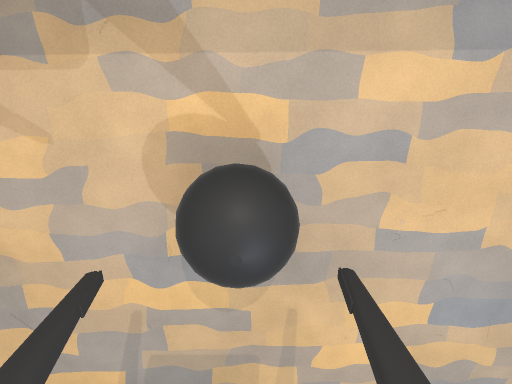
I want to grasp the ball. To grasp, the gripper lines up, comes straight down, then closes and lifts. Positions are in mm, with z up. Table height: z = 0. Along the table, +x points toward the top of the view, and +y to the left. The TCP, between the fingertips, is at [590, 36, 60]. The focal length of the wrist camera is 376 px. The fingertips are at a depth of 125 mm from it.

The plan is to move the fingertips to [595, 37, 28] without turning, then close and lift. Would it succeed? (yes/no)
yes

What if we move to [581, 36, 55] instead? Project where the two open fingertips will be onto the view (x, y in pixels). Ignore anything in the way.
[112, 288] and [332, 285]

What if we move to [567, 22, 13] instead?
[176, 252] and [341, 250]

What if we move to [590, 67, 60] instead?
[8, 276] and [245, 273]
